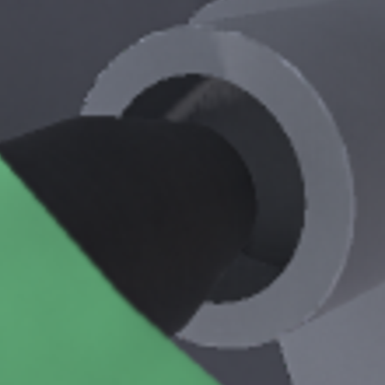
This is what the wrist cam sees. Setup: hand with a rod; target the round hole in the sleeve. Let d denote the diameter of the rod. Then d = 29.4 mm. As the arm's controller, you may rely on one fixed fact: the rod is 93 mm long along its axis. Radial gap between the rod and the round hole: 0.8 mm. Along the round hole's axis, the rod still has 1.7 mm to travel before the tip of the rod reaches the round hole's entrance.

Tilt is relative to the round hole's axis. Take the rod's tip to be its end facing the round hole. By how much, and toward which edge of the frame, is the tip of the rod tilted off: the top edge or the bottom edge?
4° toward the top edge
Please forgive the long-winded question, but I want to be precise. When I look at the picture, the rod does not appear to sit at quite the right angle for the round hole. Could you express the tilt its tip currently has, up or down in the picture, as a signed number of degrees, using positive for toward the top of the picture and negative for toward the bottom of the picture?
+4°
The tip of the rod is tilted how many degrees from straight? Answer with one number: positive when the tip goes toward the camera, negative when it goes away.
+3°
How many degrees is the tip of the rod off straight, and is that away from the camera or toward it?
3°, toward the camera
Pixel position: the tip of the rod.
(191, 193)
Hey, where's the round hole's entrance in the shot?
(198, 190)
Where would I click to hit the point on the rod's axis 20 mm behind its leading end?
(95, 237)
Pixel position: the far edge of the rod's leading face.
(137, 211)
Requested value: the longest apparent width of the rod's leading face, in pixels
150 px
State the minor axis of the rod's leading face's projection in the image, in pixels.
118 px
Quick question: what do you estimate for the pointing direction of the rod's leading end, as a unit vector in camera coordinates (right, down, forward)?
[0.71, -0.26, 0.65]
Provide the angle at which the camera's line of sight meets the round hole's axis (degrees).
36°
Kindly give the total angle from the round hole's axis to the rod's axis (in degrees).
5°
